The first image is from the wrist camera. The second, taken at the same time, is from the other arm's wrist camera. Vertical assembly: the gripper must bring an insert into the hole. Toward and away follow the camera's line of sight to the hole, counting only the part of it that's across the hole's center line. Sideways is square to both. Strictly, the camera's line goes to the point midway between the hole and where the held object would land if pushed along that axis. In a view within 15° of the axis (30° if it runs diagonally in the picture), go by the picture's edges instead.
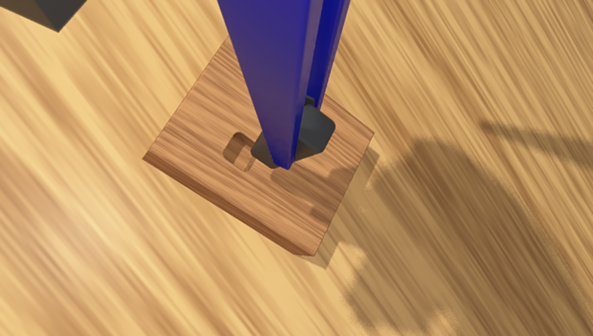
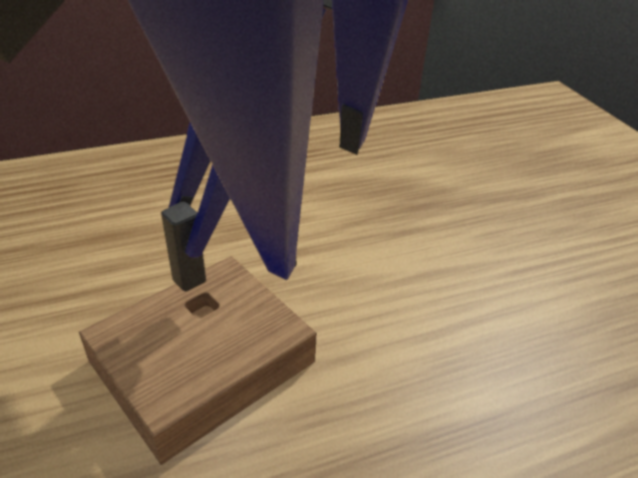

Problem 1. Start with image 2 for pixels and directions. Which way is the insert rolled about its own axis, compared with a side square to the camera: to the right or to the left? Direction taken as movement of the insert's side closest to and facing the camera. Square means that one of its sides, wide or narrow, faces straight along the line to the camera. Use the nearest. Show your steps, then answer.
Across its tip, its midline runs from (179, 285) to (199, 275)
Square to the camera, that would run from (177, 282) to (201, 278)
So it's rolled about 26° to the right
So: Right

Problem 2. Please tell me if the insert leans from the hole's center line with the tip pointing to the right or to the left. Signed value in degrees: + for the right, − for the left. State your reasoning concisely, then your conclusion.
Tip at (189, 280)
30 mm back along its center line: (182, 234)
If it were straight, that would be at (182, 234)
The difference has a component of 0.0 px to the left
At about 2.17 px/mm, that's 0.0 / 2.17 = 0.0 mm
Its back end leans asin(0.0 / 30) = 0° that way
So: 0

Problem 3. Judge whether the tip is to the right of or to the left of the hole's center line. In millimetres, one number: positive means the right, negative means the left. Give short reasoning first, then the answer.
Tip at (189, 280), hole at (201, 304)
Gap along the axis ≈ 21.1 mm
Pushed straight in, it lands at (193, 309)
Its miss has a component of 8.7 px to the left
Scale that way ≈ 1.93 px/mm
Offset = 8.7 / 1.93 = 4.5 mm
So: -4.5

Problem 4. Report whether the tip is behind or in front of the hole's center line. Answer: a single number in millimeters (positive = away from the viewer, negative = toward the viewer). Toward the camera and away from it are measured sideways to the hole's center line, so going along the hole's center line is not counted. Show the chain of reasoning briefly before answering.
Image 2: tip at (189, 280), hole at (201, 304)
Image 1: tip at (268, 149), hole at (242, 151)
Let g be the gap along the axis, d the offset away from image 2's camera, and s the offset to the right in image 2
s ≈ -4.5 mm
In image 2 it looks 13.0 mm out along the axis: 0.7 g + 0.72 d + 0.01 s = 13.0
In image 1 it looks 10.2 mm out along the axis: 0.37 g - 0.93 d - 0.05 s = 10.2
Solving: g = 21.1 mm, d = -2.3 mm
So: -2.3
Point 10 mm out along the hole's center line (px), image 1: (249, 147)
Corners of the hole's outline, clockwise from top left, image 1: (237, 129), (263, 147), (247, 173), (221, 155)
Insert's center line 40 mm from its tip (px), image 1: (311, 130)
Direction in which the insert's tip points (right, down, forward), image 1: [-0.43, 0.14, 0.89]
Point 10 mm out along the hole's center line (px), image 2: (200, 291)
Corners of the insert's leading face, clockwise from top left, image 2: (173, 279), (193, 269), (206, 281), (185, 292)
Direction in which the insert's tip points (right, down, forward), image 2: [-0.04, 0.77, 0.64]
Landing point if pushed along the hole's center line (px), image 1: (251, 157)
